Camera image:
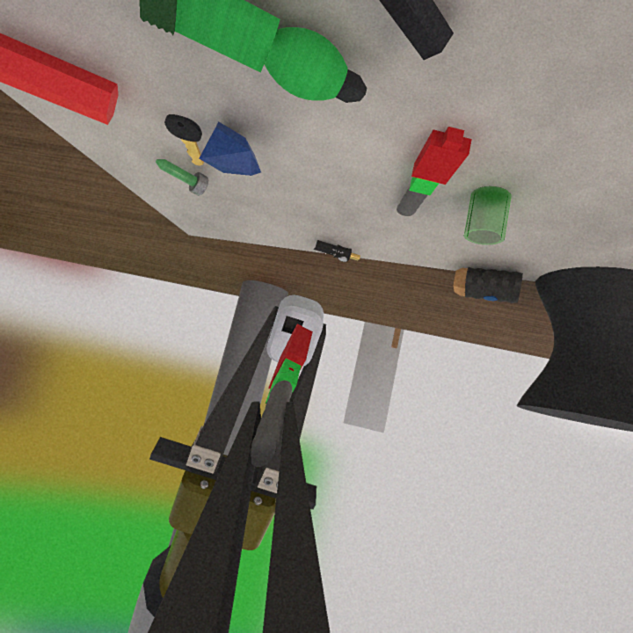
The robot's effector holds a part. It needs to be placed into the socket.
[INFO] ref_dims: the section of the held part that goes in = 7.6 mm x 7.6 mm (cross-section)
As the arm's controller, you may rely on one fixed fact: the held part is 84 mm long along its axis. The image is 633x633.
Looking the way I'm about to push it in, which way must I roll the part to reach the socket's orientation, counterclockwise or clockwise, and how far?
Counterclockwise, 9°.
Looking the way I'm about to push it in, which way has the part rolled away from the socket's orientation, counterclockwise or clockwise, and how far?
Clockwise, 9°.
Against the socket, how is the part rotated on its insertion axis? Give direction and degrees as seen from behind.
Clockwise 9°
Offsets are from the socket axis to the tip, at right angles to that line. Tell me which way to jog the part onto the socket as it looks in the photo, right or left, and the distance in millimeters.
Left, 3.6 millimeters
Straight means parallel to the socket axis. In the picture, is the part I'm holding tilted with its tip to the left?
No
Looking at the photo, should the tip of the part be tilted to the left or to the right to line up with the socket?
To the left.
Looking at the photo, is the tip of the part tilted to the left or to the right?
To the right.
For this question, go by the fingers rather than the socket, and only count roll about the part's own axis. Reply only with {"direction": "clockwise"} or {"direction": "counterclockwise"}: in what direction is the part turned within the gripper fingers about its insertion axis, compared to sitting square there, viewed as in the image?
{"direction": "clockwise"}
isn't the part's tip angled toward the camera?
no
